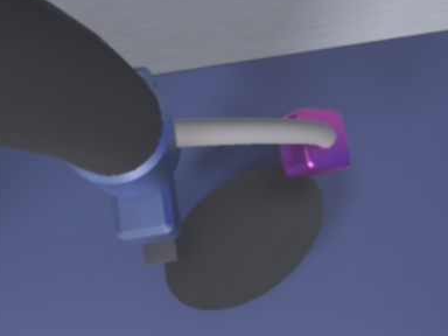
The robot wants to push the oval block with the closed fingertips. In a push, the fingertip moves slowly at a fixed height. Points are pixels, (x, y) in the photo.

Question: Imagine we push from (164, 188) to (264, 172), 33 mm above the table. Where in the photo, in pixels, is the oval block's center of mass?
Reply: (244, 238)

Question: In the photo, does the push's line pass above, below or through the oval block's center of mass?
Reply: Above it

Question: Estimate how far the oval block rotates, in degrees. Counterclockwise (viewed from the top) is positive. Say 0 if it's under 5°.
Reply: -11
